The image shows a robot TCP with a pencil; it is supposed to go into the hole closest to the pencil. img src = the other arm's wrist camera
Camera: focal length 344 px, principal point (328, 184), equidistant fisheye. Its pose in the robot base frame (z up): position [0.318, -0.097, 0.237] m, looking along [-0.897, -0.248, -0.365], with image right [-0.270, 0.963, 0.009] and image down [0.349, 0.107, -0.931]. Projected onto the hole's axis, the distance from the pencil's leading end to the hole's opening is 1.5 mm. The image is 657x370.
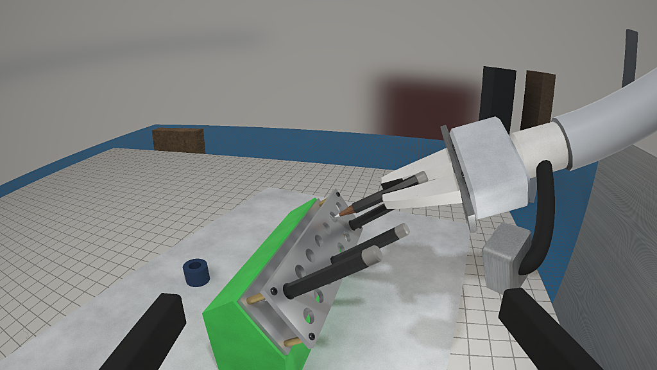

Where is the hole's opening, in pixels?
(333, 217)

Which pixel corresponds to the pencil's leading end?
(334, 217)

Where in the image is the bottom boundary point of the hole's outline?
(336, 222)

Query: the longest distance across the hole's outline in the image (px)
12

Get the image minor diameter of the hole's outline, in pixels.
5

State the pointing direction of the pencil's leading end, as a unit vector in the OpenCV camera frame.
[-0.86, 0.41, 0.31]

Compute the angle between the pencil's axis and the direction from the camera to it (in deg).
70

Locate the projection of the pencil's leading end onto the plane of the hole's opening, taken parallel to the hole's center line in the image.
(333, 217)

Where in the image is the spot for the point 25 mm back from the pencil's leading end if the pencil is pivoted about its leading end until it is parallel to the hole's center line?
(357, 205)

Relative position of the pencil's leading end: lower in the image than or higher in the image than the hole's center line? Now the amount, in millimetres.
0.5 mm lower

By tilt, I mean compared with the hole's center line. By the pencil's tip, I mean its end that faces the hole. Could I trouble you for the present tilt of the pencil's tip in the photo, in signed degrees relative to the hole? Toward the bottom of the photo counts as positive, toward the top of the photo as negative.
-4°

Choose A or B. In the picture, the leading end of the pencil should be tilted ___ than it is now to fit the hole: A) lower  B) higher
A

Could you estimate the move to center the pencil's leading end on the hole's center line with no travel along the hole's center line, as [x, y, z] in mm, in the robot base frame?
[-0.7, -0.2, 0.2]

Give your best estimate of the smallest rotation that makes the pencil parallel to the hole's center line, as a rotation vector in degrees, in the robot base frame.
[5, 3, -4]

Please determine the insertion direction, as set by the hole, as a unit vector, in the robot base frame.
[0.00, -0.81, -0.59]

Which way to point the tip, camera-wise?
Away from the camera.

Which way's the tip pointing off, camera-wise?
Toward the camera.

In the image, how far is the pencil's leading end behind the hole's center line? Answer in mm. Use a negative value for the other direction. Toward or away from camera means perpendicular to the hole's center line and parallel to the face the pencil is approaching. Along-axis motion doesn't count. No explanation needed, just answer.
-0.6
